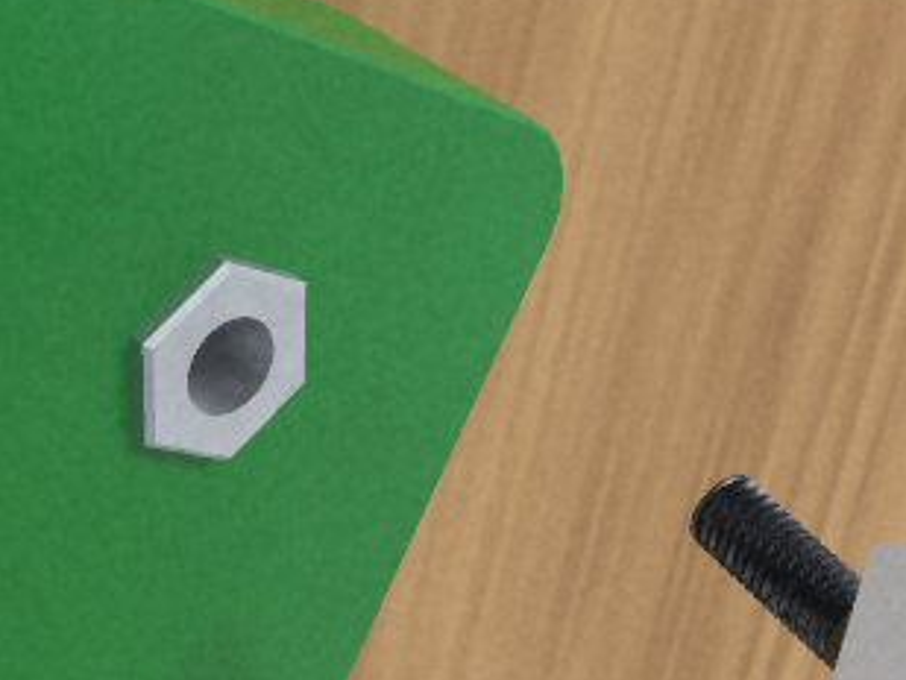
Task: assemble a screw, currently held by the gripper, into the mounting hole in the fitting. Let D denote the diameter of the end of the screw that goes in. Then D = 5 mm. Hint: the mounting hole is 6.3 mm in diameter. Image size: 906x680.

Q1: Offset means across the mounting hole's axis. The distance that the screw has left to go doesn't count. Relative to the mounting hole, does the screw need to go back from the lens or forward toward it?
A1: Forward toward the lens, 12.0 mm.

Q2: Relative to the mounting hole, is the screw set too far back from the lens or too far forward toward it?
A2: Too far back from the lens, 12.0 mm.

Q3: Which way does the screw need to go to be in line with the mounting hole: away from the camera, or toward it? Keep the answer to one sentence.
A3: It needs to go toward the camera.

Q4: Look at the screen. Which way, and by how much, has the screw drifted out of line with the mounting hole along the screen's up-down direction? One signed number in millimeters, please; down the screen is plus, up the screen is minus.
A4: -8.4 mm

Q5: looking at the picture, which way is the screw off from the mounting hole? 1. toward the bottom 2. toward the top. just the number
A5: 2

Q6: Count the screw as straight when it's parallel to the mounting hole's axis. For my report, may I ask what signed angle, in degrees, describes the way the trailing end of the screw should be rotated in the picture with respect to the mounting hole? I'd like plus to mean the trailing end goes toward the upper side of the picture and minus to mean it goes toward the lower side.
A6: +9°

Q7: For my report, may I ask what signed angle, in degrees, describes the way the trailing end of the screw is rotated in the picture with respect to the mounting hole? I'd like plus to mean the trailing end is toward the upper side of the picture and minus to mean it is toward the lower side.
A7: -9°
